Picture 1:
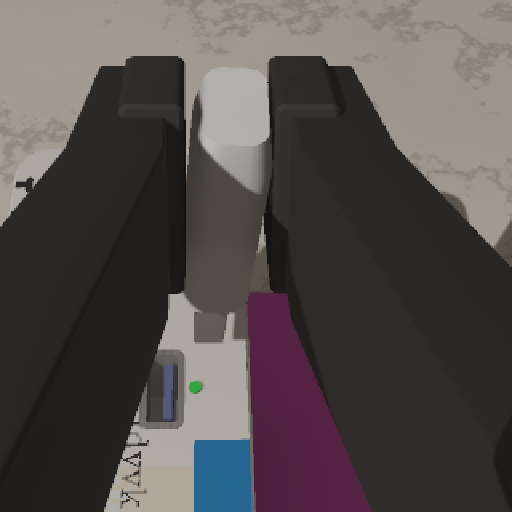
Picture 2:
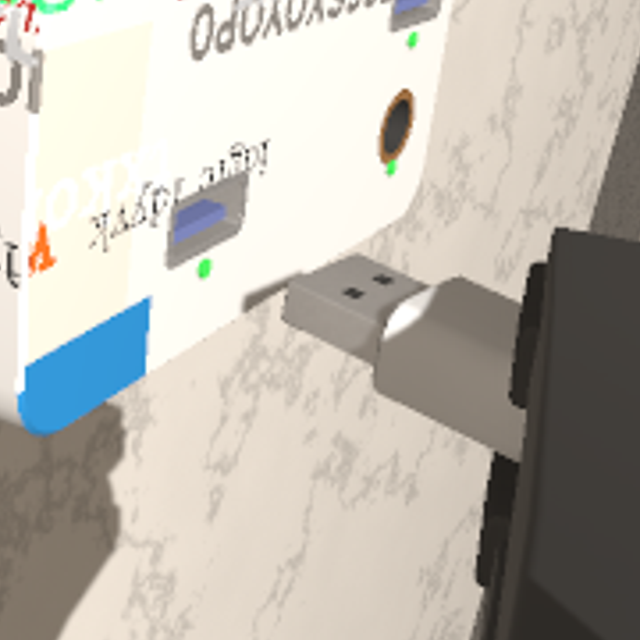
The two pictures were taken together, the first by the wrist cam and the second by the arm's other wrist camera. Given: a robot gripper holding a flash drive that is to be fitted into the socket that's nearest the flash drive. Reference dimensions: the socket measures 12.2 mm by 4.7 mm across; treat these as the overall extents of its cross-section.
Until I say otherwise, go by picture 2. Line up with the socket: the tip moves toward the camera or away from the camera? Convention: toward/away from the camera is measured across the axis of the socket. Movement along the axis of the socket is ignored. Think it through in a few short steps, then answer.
Picture 2: tip at x=318, y=285, socket at x=208, y=218
Picture 1: tip at x=208, y=309, socket at x=162, y=388
Let g be the gap along the axis, d the offset away from picture 2's camera, and s the offset downward in picture 2
s ≈ 3.0 mm
In picture 2 it looks 12.7 mm out along the axis: 0.89 g + 0.46 d - 0.01 s = 12.7
In picture 1 it looks 7.7 mm across the axis (right is positive): 0.47 d + 0.88 s = 7.7
Solving: g = 8.7 mm, d = 10.8 mm
=> Toward
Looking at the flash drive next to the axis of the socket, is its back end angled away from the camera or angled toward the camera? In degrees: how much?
Toward, 6°
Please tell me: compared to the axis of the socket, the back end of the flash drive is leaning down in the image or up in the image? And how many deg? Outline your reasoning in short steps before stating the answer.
Tip at x=318, y=285
20 mm back along its center line: x=485, y=364
If it were straight, that would be at x=500, y=343
The difference has a component of 23.4 px down in the image
At about 10.42 px/mm, that's 23.4 / 10.42 = 2.2 mm
Its back end leans asin(2.2 / 20) = 6° that way, so its tip points up in the image
=> Down, 6°
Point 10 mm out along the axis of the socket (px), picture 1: x=160, y=351
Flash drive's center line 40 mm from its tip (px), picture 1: x=229, y=154
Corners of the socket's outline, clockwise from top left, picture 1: x=148, y=355, x=177, y=355, x=176, y=422, x=145, y=422
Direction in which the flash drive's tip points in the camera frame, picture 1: [-0.08, 0.60, 0.79]
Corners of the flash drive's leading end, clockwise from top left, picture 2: x=286, y=280, x=356, y=251, x=348, y=290, x=279, y=321
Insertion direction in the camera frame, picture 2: [-0.94, -0.31, 0.17]
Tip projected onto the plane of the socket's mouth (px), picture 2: x=245, y=261
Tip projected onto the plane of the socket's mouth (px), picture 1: x=208, y=341
